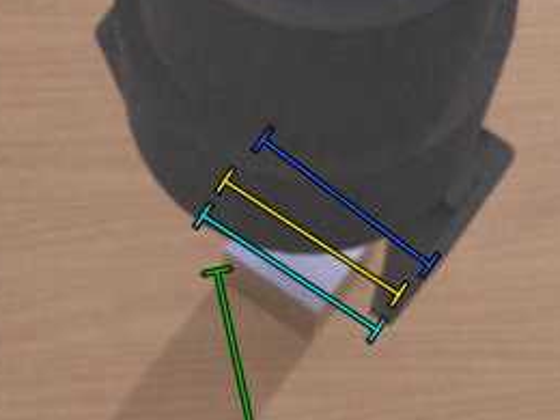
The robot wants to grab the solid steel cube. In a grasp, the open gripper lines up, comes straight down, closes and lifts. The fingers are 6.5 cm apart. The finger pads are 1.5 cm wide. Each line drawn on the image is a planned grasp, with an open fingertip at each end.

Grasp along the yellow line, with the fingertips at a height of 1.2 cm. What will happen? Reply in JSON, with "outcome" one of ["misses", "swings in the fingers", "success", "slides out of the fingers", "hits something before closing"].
{"outcome": "success"}
